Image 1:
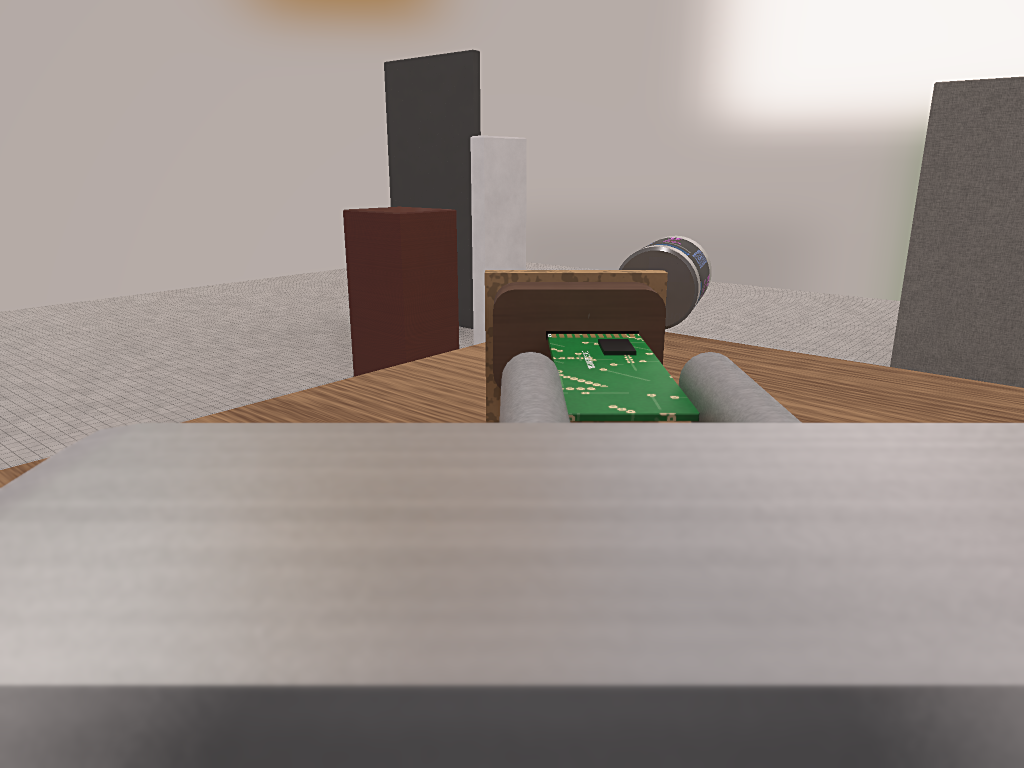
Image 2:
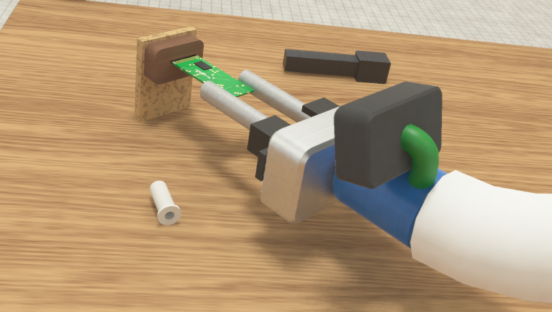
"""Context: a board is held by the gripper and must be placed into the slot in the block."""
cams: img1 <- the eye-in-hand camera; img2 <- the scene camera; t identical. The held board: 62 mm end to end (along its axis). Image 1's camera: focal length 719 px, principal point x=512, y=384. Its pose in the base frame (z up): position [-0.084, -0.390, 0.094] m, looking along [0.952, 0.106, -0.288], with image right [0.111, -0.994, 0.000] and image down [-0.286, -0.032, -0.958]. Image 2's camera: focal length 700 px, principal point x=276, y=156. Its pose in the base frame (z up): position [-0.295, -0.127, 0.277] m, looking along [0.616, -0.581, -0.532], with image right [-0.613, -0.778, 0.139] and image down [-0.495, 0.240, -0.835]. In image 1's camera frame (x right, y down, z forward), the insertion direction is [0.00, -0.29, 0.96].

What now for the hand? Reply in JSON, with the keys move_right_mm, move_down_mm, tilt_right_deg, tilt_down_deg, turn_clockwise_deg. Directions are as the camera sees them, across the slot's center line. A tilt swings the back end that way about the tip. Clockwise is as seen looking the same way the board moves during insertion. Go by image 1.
{"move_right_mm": 0.0, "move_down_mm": 0.1, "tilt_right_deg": 0, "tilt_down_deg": 0, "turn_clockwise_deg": 0}
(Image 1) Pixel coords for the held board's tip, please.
x=593, y=336
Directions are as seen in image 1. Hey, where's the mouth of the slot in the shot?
x=592, y=335
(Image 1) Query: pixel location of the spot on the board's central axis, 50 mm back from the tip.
x=622, y=396
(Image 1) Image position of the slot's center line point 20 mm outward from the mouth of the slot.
x=601, y=354
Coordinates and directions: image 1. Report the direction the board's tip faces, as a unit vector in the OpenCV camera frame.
[0.00, -0.29, 0.96]
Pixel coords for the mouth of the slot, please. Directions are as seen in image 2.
x=183, y=58
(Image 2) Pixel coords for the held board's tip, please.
x=184, y=59
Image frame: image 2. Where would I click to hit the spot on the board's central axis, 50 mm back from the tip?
x=229, y=87
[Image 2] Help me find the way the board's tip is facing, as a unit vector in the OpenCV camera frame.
[-0.70, -0.47, 0.54]
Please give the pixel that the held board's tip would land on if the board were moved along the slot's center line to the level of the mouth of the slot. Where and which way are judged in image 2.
x=183, y=58
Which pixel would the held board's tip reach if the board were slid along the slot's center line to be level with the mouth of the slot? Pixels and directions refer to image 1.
x=592, y=335
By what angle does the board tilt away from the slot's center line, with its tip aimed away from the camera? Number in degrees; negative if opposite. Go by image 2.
0
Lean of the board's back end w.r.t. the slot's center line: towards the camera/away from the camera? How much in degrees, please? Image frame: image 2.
0°
